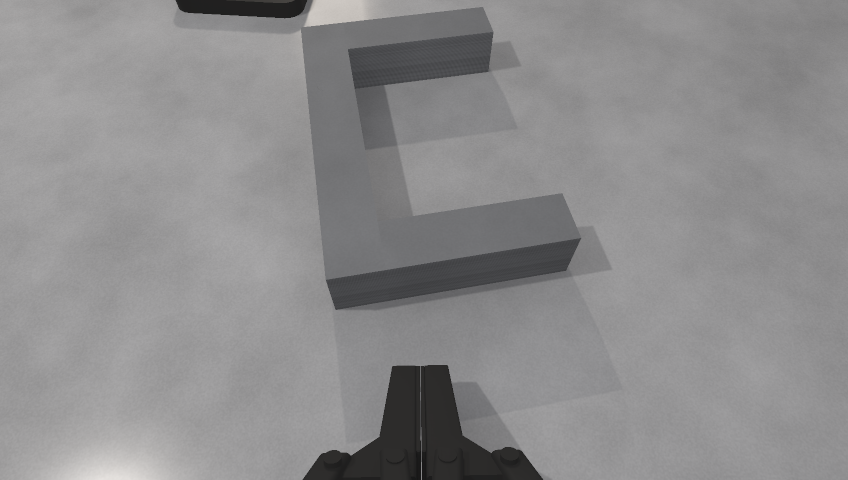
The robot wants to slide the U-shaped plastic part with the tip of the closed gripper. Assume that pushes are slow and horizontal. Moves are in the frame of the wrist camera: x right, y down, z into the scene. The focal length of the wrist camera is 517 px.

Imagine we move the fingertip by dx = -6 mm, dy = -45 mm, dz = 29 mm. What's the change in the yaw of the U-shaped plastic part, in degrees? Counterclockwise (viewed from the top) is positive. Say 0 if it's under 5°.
0

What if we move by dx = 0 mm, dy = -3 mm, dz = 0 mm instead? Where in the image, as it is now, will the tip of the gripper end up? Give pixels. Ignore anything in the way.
[420, 369]
